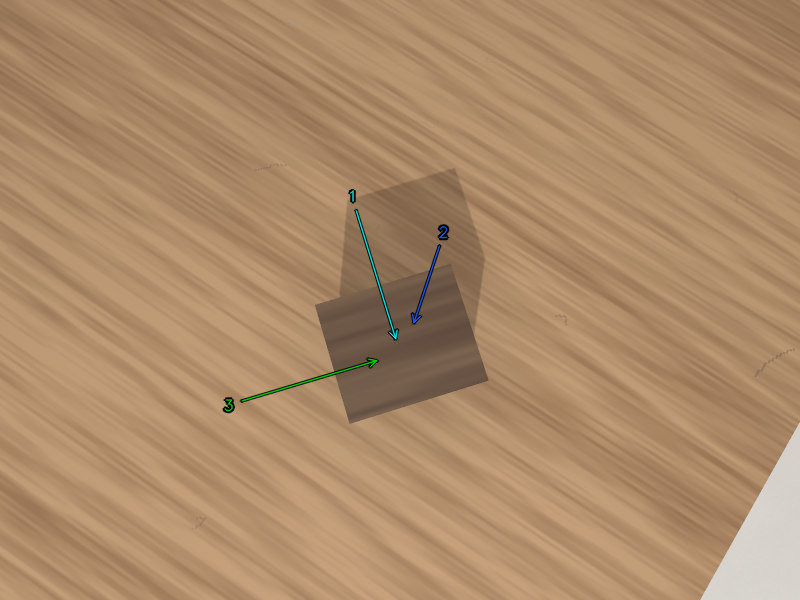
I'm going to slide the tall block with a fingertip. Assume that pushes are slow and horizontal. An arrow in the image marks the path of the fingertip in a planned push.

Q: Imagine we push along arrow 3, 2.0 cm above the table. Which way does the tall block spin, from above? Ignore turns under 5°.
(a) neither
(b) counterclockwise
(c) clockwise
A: a
